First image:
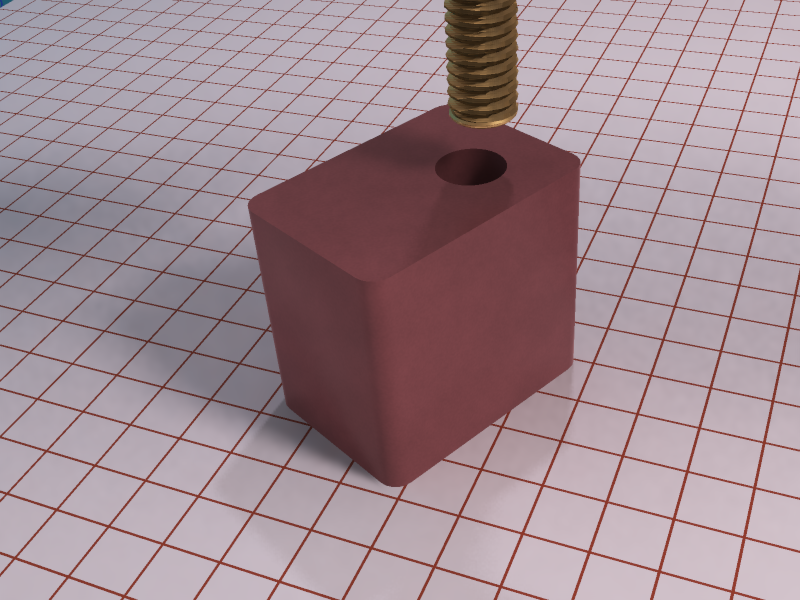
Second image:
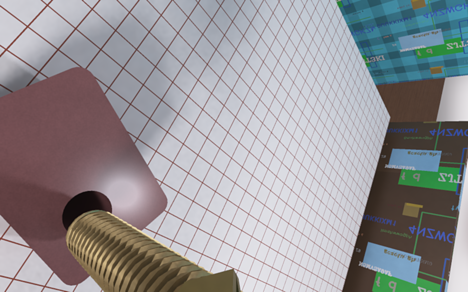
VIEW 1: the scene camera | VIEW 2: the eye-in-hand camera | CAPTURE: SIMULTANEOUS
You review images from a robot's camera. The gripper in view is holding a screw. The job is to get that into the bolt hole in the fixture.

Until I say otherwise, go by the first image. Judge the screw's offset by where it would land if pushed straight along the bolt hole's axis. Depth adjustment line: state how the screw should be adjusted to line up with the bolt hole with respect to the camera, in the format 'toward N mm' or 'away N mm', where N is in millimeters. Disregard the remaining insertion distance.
away 3.3 mm
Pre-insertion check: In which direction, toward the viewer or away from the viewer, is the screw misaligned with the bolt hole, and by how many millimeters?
Toward the viewer, 3.3 mm
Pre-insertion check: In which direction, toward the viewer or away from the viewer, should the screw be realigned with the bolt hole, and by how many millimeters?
Away from the viewer, 3.3 mm
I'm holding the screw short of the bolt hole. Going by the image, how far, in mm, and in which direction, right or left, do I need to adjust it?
4.0 mm, left
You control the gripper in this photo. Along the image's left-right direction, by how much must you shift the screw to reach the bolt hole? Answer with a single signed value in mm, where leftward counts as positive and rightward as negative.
+4.0 mm
